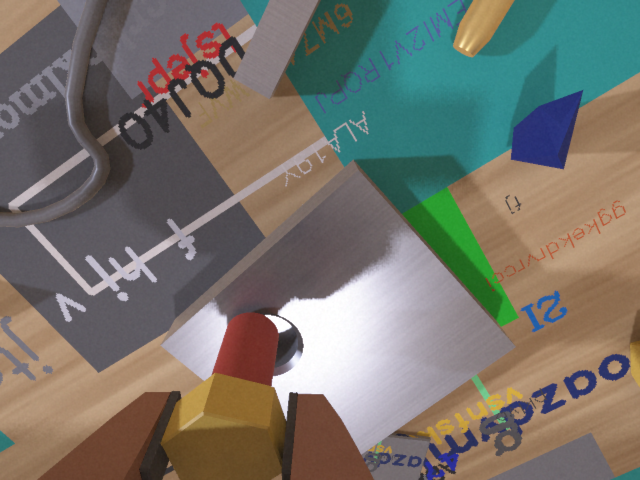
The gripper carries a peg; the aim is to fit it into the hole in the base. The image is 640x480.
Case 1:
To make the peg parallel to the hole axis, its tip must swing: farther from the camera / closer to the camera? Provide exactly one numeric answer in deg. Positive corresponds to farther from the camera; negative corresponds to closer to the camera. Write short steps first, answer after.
Tip at (252, 334)
30 mm back along its center line: (234, 411)
If it were straight, that would be at (236, 402)
The difference has a component of 10.0 px farther from the camera
At about 3.31 px/mm, that's 10.0 / 3.31 = 3.0 mm
Its tail end leans asin(3.0 / 30) = 6° that way, so its tip points closer to the camera
Final answer: 6
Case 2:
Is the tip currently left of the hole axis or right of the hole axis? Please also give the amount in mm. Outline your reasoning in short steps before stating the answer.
Tip at (252, 334), hole at (266, 345)
Gap along the axis ≈ 1.9 mm
Pushed straight in, it lands at (253, 330)
Its miss has a component of 15.8 px left
Scale that way ≈ 3.22 px/mm
Offset = 15.8 / 3.22 = 4.9 mm
Final answer: 4.9 mm left
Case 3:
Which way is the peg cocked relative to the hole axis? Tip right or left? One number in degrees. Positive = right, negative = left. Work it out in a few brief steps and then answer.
Tip at (252, 334)
30 mm back along its center line: (234, 411)
If it were straight, that would be at (236, 402)
The difference has a component of 0.6 px left
At about 4.14 px/mm, that's 0.6 / 4.14 = 0.1 mm
Its tail end leans asin(0.1 / 30) = 0° that way
Final answer: 0
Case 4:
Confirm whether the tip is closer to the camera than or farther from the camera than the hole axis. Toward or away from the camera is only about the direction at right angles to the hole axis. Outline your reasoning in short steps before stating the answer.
Tip at (252, 334), hole at (266, 345)
Gap along the axis ≈ 1.9 mm
Pushed straight in, it lands at (253, 330)
Its miss has a component of 12.7 px closer to the camera
Scale that way ≈ 2.76 px/mm
Offset = 12.7 / 2.76 = 4.6 mm
Final answer: closer
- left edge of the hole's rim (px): (235, 340)
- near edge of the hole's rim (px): (271, 319)
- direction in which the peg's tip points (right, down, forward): [0.01, -0.44, 0.90]
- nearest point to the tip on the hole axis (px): (265, 349)
